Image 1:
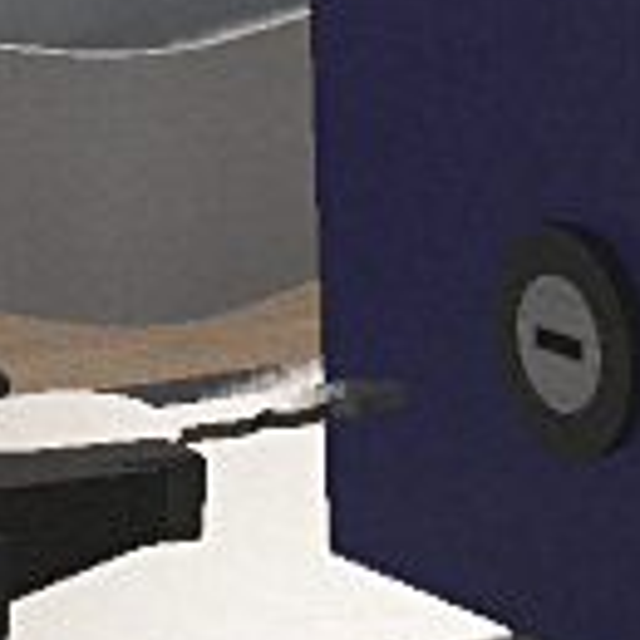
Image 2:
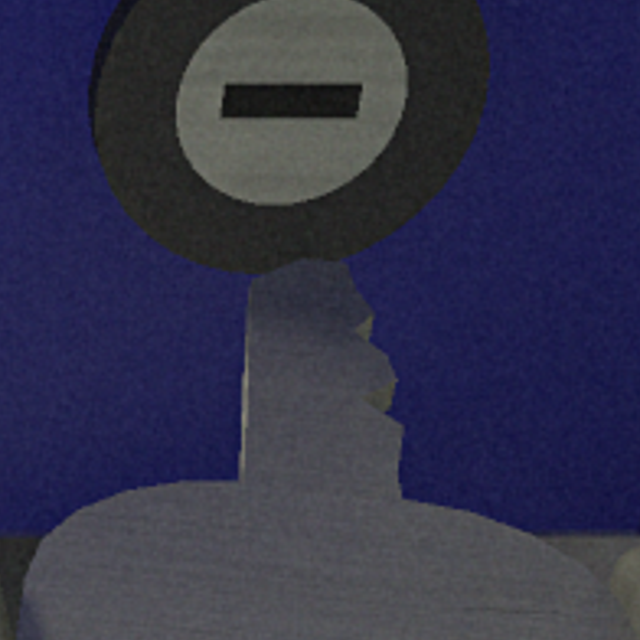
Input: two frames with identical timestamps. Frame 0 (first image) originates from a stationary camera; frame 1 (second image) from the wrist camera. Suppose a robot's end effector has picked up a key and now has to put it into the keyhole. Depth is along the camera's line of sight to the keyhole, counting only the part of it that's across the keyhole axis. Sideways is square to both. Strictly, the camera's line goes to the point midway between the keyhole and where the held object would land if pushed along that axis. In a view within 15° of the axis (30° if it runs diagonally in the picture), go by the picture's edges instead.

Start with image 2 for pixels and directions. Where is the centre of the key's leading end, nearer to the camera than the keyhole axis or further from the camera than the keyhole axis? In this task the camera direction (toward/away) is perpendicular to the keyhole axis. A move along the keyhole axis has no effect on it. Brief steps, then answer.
Image 2: tip at (321, 274), keyhole at (290, 100)
Image 1: tip at (398, 393), keyhole at (558, 343)
Let g be the gap along the axis, d the offset away from image 2's camera, and s the offset to the right in image 2
s ≈ -2.4 mm
In image 2 it looks 9.4 mm out along the axis: 0.47 g + 0.88 d + 0.01 s = 9.4
In image 1 it looks 16.0 mm out along the axis: 0.83 g - 0.11 d - 0.54 s = 16.0
Solving: g = 17.9 mm, d = 1.2 mm
Final answer: further
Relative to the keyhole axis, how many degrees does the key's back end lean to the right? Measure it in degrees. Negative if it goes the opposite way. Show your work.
Tip at (321, 274)
30 mm back along its center line: (322, 581)
If it were straight, that would be at (455, 584)
The difference has a component of 119.3 px to the left
At about 22.22 px/mm, that's 119.3 / 22.22 = 5.4 mm
Its back end leans asin(5.4 / 30) = 10° that way, so its tip points to the right
Final answer: -10
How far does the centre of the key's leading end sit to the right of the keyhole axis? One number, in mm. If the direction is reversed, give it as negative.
-2.4
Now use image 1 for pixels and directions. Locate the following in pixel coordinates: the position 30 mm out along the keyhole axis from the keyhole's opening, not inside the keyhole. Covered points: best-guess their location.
(299, 396)
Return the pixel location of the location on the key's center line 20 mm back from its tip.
(205, 422)
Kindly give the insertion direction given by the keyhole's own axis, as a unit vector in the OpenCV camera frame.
[0.91, -0.19, 0.38]
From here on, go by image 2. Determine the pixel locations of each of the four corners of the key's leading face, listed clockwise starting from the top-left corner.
(302, 258), (346, 262), (340, 291), (297, 287)
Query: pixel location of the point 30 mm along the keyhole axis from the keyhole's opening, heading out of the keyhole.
(406, 350)
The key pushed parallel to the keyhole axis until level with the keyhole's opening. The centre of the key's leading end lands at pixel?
(261, 134)
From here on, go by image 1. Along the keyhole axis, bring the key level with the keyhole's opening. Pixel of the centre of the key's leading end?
(550, 362)
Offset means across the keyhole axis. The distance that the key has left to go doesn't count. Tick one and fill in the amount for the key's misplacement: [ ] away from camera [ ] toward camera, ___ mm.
Away from camera, 2.1 mm
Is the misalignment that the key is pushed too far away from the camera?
Yes
